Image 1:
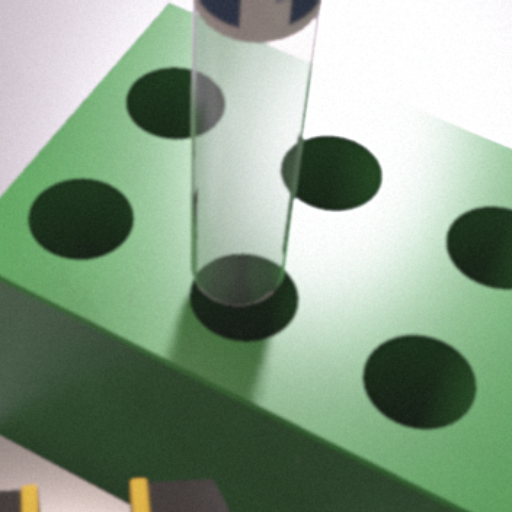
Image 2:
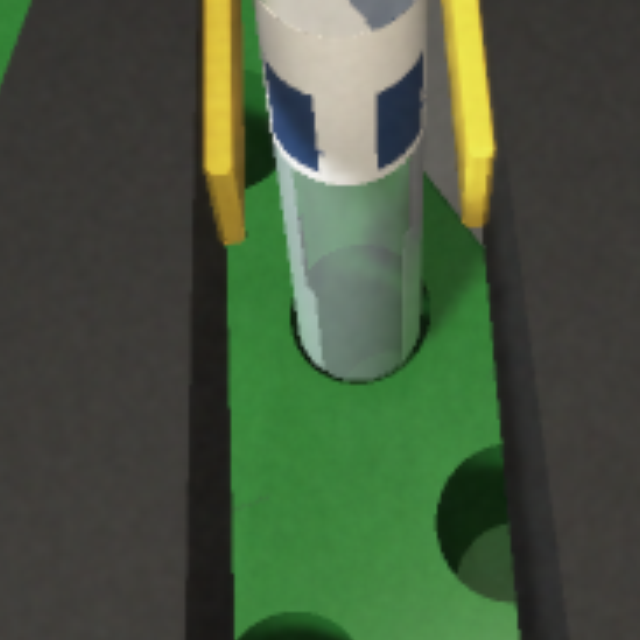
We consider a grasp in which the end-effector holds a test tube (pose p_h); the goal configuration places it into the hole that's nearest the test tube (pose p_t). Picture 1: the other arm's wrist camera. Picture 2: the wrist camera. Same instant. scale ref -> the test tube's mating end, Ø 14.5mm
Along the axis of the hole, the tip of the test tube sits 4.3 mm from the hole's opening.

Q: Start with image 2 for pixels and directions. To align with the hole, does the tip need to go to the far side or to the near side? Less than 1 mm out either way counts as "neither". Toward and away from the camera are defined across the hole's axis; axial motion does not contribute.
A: far side
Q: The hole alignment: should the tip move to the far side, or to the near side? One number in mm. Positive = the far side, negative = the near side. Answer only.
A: 2.5
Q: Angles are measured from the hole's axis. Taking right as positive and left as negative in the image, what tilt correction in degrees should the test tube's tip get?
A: 5°
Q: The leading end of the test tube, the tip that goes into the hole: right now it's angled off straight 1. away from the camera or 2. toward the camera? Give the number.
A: 2
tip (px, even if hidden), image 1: (237, 268)
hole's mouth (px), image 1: (244, 296)
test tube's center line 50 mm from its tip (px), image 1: (255, 21)
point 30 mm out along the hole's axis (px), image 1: (262, 157)
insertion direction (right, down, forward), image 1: [-0.02, 0.45, 0.89]
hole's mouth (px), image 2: (360, 312)
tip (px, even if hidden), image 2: (359, 323)
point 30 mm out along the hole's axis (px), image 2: (334, 230)
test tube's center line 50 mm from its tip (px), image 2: (349, 134)
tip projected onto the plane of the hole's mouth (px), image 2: (362, 333)
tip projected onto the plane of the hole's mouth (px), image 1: (235, 285)
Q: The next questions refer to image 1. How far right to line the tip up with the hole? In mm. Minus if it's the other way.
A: 1.6
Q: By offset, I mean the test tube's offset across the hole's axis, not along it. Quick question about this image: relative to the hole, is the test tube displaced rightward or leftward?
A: It's displaced leftward.
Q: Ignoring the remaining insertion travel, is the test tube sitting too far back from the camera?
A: Yes.
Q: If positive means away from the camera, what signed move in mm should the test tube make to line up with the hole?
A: -2.0 mm
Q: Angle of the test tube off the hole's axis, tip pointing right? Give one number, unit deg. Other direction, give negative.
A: 1
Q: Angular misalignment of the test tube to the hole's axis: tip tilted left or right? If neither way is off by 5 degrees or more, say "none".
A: none
